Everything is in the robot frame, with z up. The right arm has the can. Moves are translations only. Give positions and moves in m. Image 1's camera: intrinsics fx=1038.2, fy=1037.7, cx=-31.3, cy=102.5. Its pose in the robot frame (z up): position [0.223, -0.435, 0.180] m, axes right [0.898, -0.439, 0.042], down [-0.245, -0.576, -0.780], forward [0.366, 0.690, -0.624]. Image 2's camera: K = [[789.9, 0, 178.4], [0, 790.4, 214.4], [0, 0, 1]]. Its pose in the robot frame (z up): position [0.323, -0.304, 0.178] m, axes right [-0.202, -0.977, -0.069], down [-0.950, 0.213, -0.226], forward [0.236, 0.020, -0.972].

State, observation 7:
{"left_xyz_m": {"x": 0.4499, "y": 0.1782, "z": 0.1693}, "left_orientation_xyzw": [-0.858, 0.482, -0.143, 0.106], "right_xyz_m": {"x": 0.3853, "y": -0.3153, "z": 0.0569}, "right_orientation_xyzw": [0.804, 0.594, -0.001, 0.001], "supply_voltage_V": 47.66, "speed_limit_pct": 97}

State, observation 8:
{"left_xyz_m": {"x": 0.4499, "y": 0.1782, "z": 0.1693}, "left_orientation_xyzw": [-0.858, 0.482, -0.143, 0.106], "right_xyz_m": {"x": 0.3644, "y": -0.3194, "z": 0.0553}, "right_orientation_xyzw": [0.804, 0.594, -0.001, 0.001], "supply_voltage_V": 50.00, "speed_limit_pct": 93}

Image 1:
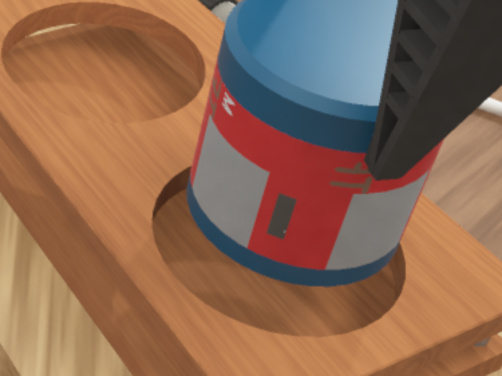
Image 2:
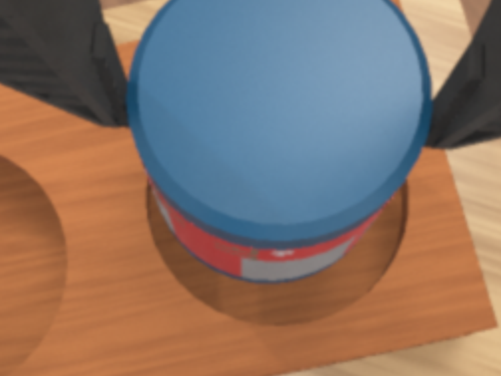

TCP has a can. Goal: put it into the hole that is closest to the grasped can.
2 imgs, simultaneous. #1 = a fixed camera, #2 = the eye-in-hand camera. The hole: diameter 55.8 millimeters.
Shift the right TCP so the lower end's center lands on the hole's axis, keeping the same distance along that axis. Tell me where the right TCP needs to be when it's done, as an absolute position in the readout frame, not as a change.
{"x": 0.3610, "y": -0.3208, "z": 0.0553}
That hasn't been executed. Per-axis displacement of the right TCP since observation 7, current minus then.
{"x": -0.0209, "y": -0.0041, "z": -0.0016}
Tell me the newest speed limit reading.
93%
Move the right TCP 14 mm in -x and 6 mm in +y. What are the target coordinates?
{"x": 0.3504, "y": -0.3134, "z": 0.0553}
